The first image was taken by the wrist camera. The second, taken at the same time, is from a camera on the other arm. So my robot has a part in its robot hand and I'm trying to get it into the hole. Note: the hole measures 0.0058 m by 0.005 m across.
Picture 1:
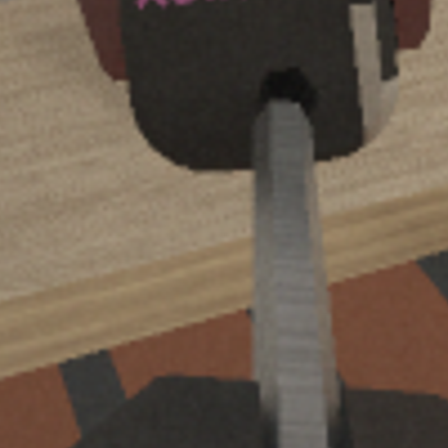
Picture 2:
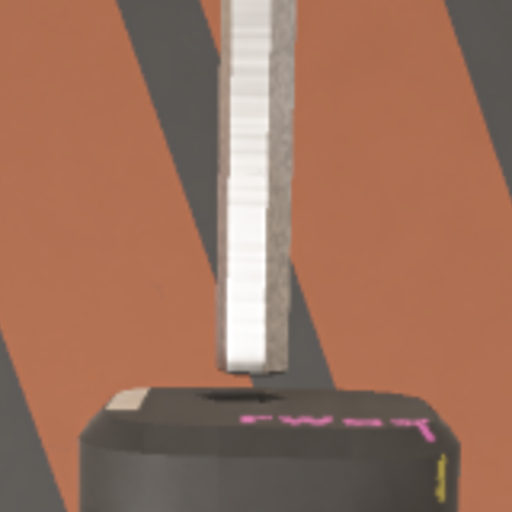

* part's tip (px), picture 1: [282, 123]
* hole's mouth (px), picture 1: [287, 98]
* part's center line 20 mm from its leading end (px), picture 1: [288, 240]
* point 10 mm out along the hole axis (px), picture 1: [290, 148]
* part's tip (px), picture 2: [251, 372]
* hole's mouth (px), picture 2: [240, 396]
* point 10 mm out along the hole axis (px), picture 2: [243, 256]
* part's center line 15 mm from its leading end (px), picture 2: [255, 162]
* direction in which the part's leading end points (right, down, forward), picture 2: [-0.02, 0.97, 0.23]
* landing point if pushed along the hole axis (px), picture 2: [250, 394]
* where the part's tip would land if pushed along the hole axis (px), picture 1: [282, 116]
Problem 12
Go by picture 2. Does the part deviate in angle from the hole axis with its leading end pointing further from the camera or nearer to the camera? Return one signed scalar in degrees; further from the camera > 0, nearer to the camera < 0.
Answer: 0
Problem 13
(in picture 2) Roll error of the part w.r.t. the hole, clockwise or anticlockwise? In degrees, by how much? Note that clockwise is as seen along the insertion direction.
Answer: clockwise, 11°
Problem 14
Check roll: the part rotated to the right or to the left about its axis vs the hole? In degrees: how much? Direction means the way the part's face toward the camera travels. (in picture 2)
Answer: left, 11°
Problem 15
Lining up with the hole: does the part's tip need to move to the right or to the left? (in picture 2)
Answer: left
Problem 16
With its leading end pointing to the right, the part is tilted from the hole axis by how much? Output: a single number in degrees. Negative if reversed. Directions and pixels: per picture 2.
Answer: 0
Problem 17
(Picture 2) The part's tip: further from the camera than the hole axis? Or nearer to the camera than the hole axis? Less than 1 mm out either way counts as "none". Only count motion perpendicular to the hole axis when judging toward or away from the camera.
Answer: further
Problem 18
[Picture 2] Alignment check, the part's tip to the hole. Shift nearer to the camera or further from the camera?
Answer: nearer
